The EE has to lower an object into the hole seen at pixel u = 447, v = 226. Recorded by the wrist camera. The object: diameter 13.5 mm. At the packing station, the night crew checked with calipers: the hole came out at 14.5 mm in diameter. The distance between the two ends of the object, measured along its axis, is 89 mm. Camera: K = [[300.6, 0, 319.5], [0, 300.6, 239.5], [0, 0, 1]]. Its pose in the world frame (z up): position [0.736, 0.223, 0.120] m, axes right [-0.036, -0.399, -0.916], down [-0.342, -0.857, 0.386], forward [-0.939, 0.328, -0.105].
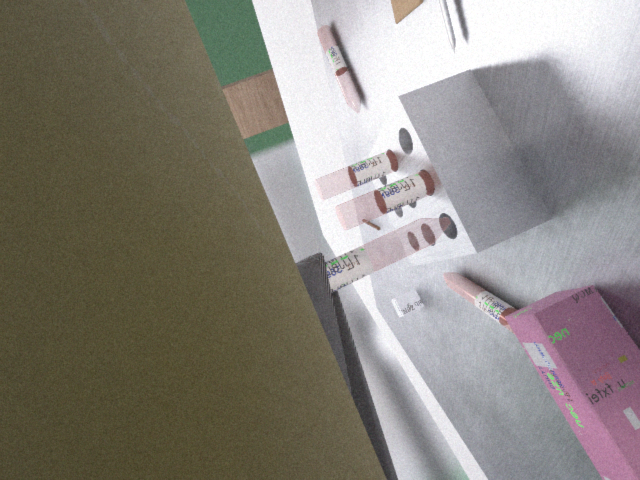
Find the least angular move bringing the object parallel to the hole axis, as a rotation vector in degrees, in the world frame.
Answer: [-2, -1, 0]
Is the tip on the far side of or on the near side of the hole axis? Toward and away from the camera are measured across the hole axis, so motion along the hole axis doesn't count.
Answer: near side
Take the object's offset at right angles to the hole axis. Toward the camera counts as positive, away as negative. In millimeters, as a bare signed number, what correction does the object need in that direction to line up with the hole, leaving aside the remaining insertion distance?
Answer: -9.6
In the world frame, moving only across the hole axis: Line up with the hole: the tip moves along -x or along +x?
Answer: -x
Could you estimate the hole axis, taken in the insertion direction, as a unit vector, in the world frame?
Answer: [0.00, 0.00, -1.00]
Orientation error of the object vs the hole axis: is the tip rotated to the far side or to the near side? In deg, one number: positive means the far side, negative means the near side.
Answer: 1.4
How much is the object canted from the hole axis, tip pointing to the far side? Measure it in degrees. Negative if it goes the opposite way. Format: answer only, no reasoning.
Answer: 1.4
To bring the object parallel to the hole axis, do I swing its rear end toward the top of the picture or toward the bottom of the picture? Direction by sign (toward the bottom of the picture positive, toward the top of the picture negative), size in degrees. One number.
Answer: -1.6
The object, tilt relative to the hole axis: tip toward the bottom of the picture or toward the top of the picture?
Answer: up
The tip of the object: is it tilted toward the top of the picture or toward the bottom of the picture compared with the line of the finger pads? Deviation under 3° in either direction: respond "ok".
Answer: ok
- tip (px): (448, 220)
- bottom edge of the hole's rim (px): (454, 239)
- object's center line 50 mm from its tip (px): (355, 264)
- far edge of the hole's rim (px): (441, 228)
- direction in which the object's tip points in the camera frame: [0.90, -0.41, 0.13]
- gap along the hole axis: 3.8 mm
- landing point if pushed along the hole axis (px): (455, 217)
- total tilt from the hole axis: 2.1°
